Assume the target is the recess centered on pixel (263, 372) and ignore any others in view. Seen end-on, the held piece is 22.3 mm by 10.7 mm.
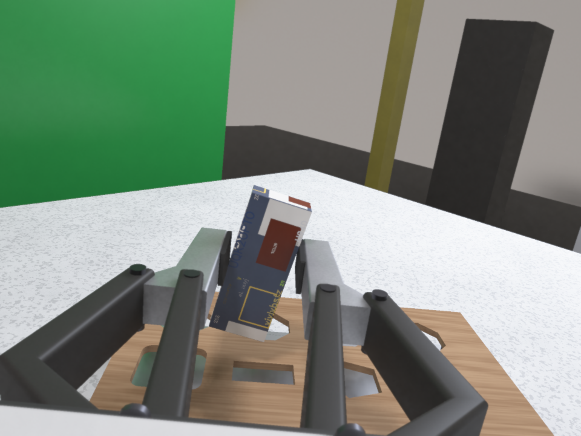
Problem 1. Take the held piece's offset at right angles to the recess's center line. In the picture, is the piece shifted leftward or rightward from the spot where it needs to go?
It's shifted leftward.

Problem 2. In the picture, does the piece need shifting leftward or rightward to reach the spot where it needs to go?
It needs shifting rightward.

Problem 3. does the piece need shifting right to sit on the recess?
yes

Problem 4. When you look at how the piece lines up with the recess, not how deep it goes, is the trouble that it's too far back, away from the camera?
Yes

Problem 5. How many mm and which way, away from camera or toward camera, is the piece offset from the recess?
9.6 mm away from the camera.

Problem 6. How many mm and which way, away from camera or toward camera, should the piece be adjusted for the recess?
9.6 mm toward the camera.

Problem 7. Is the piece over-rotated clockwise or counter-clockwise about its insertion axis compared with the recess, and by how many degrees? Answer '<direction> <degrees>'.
clockwise 2

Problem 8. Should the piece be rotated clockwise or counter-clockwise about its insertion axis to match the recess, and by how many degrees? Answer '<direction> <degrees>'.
counter-clockwise 2

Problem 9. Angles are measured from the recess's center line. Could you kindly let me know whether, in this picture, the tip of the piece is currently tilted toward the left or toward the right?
The tip is tilted toward the left.
